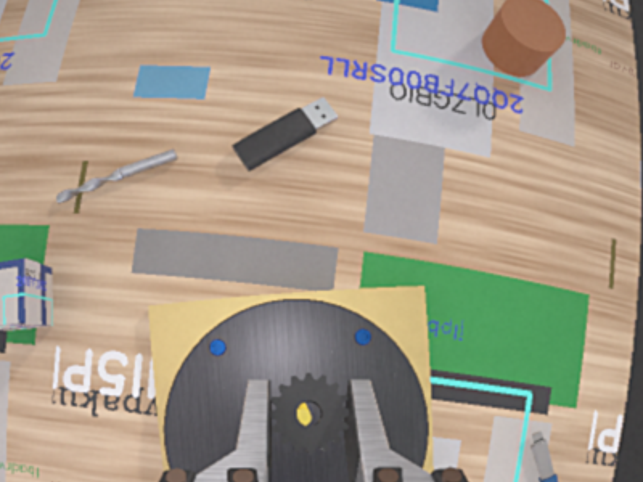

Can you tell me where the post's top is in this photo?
(302, 417)

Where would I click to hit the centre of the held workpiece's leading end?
(308, 414)

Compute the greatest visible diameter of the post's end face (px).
17 px

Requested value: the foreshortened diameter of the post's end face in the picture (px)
17 px

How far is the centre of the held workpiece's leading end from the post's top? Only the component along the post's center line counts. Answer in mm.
Unclear when looking along the axis: roughly 5 to 23 mm. A side view would help.

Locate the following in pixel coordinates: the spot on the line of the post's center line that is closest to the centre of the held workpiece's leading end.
(304, 423)

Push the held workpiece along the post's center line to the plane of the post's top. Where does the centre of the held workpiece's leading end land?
(306, 409)

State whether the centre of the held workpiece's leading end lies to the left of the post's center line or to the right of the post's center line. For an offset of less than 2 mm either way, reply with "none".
none

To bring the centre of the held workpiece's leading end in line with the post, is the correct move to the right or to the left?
Left

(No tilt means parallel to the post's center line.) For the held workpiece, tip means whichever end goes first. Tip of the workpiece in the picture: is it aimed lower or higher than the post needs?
lower

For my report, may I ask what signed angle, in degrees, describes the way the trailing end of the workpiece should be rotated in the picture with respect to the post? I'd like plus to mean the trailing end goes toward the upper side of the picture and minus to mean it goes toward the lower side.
-8°

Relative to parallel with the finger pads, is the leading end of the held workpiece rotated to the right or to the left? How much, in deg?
0°

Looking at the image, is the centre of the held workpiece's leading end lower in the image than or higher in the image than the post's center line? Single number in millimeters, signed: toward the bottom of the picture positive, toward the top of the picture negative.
-2.5
